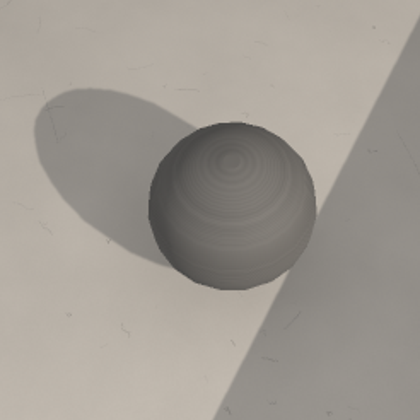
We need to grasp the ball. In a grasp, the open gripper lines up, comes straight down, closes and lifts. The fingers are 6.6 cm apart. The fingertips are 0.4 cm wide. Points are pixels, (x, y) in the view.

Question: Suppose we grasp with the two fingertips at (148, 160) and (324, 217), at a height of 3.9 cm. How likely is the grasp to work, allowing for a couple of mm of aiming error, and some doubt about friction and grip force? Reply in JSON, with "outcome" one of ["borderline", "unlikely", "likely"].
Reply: {"outcome": "borderline"}
